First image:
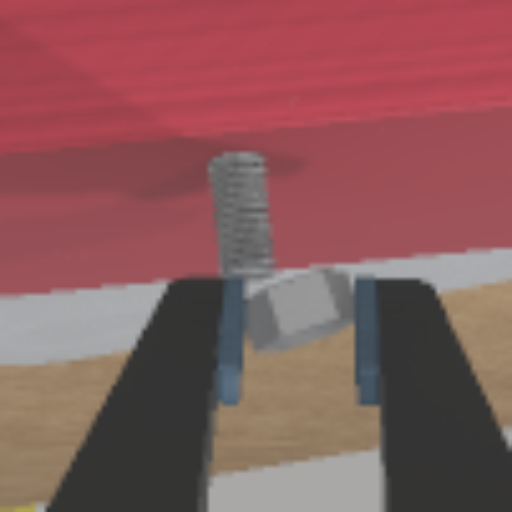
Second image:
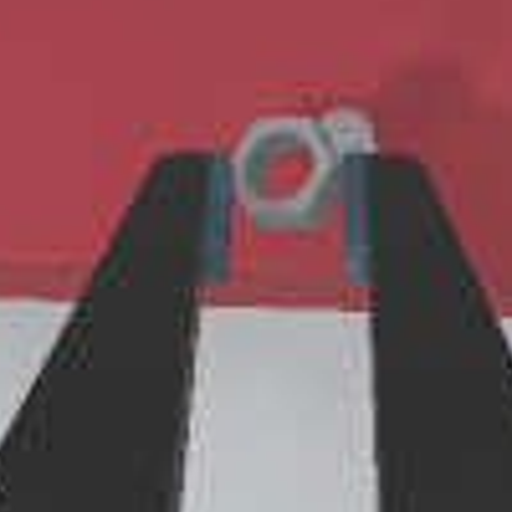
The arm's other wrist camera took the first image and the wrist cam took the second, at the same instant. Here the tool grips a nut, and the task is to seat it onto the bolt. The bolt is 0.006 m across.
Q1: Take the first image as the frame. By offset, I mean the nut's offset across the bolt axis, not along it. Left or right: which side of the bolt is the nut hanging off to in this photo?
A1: right

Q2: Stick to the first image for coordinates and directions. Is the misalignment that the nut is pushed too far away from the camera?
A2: No

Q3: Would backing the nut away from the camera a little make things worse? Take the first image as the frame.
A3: No

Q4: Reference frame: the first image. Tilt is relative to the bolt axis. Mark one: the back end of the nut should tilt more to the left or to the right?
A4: left

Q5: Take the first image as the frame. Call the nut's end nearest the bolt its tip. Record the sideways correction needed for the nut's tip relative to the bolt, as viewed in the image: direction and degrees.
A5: Right, 12.3°

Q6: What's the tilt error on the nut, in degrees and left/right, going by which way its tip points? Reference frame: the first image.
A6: 12.3° left
